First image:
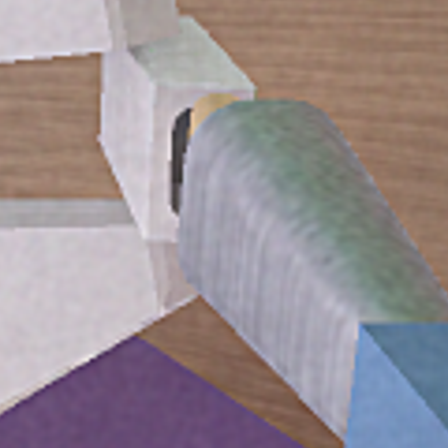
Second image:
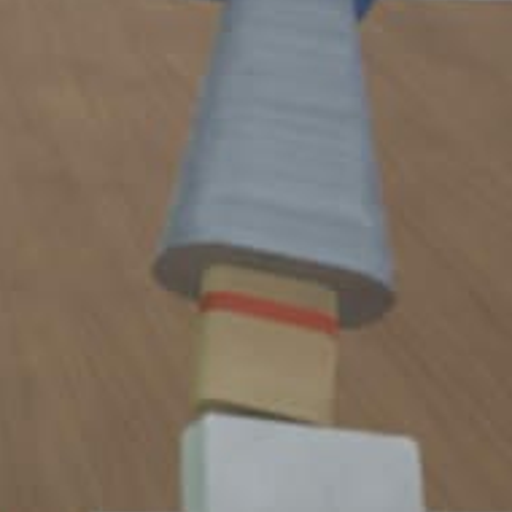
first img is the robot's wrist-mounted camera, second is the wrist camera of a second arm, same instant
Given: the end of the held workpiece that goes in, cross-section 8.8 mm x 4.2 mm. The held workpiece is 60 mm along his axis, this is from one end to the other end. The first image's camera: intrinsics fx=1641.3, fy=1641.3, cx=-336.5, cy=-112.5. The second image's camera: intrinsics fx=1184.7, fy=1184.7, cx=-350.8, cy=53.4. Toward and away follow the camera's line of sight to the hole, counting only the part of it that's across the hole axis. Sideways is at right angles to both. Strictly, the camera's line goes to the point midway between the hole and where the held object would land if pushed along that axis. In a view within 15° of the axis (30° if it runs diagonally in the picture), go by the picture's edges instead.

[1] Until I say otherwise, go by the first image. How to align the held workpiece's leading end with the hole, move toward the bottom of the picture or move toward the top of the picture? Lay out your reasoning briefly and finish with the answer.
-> Tip at (213, 144), hole at (200, 164)
Gap along the axis ≈ 0.8 mm
Pushed straight in, it lands at (211, 142)
Its miss has a component of 22.9 px toward the top of the picture
Scale that way ≈ 12.63 px/mm
Offset = 22.9 / 12.63 = 1.8 mm
So: down
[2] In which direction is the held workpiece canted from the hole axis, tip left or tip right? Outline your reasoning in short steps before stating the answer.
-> Tip at (213, 144)
30 mm back along its center line: (378, 350)
If it were straight, that would be at (310, 282)
The difference has a component of 73.3 px right
At about 17.85 px/mm, that's 73.3 / 17.85 = 4.1 mm
Its back end leans asin(4.1 / 30) = 8° that way, so its tip points left
So: left
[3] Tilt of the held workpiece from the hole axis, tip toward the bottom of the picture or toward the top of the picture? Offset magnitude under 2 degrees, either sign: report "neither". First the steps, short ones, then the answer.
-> Tip at (213, 144)
30 mm back along its center line: (378, 350)
If it were straight, that would be at (310, 282)
The difference has a component of 67.4 px toward the bottom of the picture
At about 16.4 px/mm, that's 67.4 / 16.4 = 4.1 mm
Its back end leans asin(4.1 / 30) = 8° that way, so its tip points toward the top of the picture
So: up
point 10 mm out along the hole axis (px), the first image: (225, 204)
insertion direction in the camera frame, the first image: [0.14, -0.12, 0.98]
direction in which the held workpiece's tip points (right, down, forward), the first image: [0.00, -0.25, 0.97]
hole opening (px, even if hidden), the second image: (292, 433)
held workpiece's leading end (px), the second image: (259, 419)
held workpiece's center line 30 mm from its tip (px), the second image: (283, 63)
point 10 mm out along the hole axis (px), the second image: (283, 289)
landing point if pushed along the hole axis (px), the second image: (260, 431)
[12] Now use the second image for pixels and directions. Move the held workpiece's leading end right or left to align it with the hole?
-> right
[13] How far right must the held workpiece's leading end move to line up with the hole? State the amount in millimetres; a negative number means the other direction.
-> 2.0
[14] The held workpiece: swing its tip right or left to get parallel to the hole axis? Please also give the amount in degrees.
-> right, 6 degrees
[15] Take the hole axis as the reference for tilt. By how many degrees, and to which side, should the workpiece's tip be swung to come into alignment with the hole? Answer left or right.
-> 6 degrees, right
